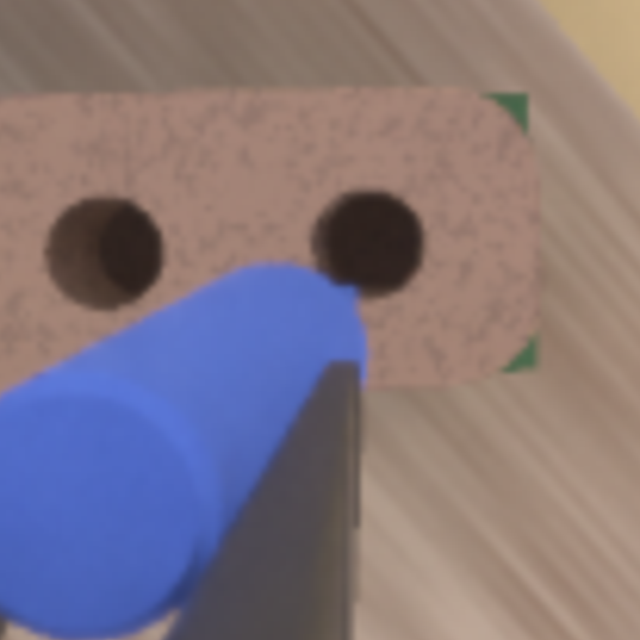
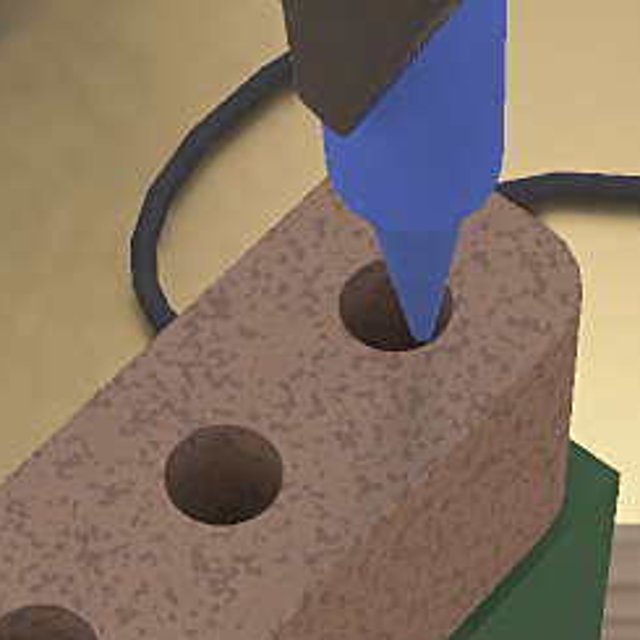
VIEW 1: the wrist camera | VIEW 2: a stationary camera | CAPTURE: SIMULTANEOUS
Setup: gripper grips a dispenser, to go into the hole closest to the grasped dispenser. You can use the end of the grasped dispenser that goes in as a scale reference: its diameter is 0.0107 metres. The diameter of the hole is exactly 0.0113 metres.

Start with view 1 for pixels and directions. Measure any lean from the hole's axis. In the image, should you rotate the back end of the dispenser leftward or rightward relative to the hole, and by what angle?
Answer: Rightward, 8°
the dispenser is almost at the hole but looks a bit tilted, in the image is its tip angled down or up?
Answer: its tip is angled up.
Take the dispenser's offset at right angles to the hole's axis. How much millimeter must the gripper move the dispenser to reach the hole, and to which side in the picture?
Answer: 2.0 mm to the right
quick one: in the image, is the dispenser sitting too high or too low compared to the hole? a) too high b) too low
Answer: b
